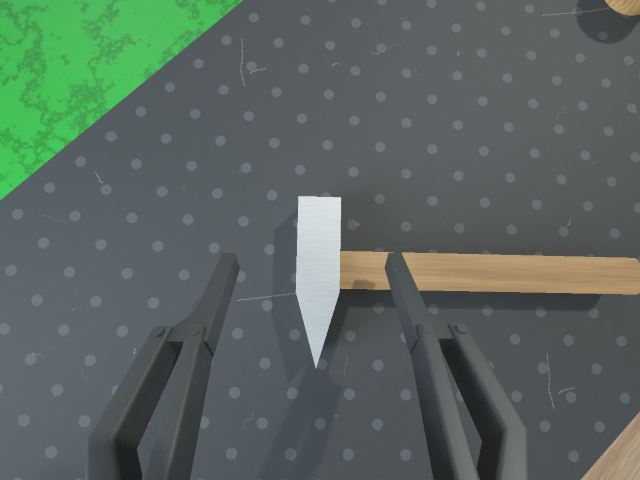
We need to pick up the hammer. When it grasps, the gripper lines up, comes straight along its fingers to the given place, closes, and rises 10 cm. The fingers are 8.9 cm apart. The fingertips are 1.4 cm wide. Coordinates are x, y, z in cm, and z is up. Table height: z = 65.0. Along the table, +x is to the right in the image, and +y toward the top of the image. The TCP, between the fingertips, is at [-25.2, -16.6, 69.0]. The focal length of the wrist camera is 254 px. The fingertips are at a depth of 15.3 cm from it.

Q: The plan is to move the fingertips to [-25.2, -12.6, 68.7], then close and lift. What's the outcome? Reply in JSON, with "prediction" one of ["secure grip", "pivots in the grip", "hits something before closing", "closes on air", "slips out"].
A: {"prediction": "closes on air"}

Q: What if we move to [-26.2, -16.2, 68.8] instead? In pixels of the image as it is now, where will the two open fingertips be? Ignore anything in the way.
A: [222, 255] and [368, 254]

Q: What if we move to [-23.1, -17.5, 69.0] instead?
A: [273, 276] and [421, 276]

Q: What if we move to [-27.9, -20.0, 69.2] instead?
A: [189, 321] and [342, 319]

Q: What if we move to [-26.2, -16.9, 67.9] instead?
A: [226, 265] and [365, 264]

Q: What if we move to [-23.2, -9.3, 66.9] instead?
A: [278, 156] and [403, 157]

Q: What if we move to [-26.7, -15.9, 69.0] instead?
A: [213, 249] and [362, 249]

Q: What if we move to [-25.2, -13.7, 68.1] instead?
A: [243, 216] and [381, 216]
